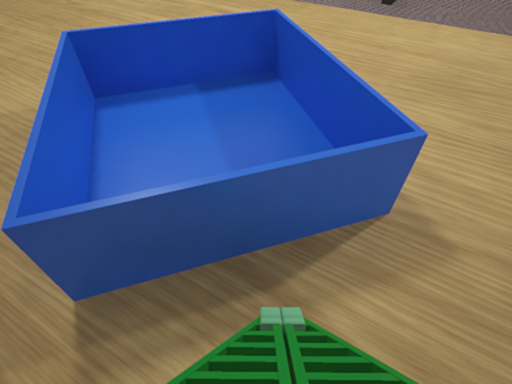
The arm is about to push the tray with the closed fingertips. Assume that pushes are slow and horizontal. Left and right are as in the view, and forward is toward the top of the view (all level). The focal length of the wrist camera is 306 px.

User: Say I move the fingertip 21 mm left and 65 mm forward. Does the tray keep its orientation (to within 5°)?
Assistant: Yes.

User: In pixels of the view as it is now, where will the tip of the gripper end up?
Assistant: (238, 212)

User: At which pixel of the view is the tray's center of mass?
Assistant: (207, 123)

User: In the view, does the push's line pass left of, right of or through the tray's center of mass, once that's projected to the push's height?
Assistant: Through it

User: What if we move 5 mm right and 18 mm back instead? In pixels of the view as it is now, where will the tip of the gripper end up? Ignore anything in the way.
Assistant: (295, 373)
